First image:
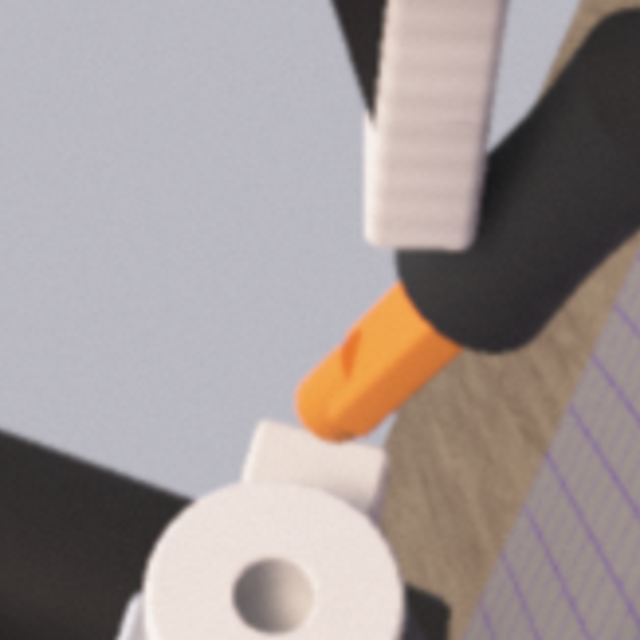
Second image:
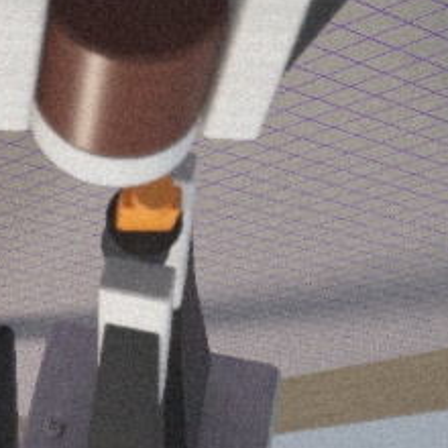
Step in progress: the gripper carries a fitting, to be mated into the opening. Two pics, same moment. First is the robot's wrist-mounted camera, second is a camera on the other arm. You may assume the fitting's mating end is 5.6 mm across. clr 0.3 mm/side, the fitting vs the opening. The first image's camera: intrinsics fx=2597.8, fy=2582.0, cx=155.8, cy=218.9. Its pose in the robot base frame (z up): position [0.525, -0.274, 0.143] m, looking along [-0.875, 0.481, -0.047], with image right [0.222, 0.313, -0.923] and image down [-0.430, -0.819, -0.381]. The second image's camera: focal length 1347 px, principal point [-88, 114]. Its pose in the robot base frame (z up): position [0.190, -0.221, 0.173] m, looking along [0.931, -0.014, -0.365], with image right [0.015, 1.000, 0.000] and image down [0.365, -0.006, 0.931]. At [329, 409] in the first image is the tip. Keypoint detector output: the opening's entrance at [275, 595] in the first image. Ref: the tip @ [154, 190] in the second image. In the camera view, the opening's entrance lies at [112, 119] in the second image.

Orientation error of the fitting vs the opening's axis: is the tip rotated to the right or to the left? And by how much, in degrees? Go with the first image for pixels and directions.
Left, 22°
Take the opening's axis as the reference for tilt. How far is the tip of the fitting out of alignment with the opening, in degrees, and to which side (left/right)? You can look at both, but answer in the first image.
22 degrees, left
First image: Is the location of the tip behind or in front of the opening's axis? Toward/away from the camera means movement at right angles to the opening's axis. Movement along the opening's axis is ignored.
Behind
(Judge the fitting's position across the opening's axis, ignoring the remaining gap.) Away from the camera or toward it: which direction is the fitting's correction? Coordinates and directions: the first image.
Toward the camera.
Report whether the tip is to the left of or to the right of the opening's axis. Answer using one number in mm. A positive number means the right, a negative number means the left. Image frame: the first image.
3.0
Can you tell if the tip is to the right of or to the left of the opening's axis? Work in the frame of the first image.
Right
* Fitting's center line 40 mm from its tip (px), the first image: [613, 143]
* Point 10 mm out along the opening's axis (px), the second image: [103, 165]
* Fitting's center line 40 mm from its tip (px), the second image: [137, 237]
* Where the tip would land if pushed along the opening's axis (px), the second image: [173, 109]
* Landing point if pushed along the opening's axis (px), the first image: [320, 513]
